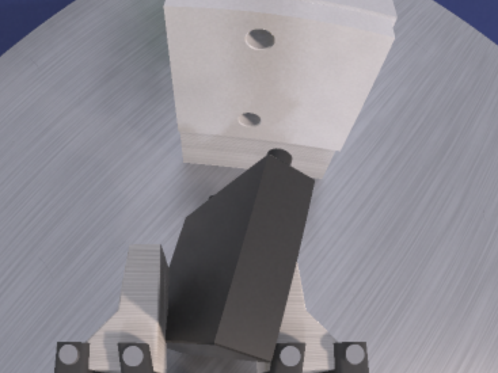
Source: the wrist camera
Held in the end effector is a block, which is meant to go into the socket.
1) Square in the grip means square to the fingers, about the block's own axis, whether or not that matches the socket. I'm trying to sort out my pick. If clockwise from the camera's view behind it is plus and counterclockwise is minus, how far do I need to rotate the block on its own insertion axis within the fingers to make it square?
-24°
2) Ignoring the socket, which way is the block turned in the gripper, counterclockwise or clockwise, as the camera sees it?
It's turned clockwise in the gripper.
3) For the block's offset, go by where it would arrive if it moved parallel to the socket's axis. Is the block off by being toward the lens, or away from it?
Away from the lens, 7 mm.
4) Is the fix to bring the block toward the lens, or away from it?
Toward the lens, 7 mm.
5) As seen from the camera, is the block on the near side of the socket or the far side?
far
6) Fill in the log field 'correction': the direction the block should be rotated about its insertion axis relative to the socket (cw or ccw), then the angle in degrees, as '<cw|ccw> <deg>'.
ccw 24
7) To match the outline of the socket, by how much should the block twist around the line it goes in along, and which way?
Anticlockwise, 24°.
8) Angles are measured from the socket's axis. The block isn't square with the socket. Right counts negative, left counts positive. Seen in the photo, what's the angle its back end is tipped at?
10°
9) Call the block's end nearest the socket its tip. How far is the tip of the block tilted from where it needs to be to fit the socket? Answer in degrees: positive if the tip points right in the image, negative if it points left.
+10°
